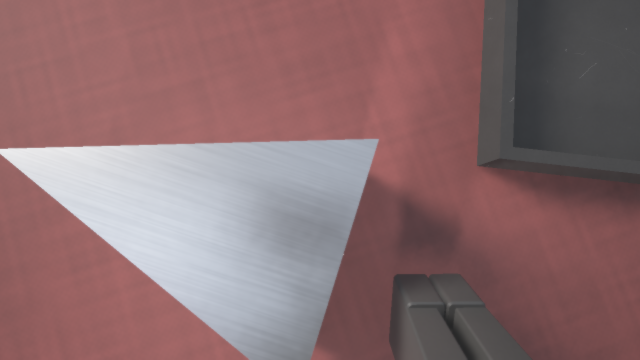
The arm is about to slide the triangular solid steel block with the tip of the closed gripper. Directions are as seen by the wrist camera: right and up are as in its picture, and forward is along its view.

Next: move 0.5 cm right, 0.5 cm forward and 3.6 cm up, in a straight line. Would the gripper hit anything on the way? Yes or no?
No

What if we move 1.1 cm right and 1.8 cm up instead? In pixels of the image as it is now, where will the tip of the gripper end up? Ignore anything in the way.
(460, 250)
